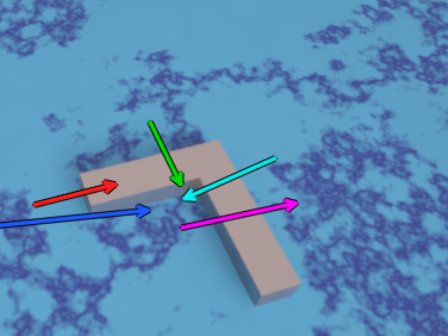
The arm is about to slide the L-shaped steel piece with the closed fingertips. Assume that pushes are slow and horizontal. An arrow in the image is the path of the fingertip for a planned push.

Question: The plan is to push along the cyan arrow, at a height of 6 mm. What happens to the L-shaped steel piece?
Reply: It slides, and turns counterclockwise by about 25° (seen from above).
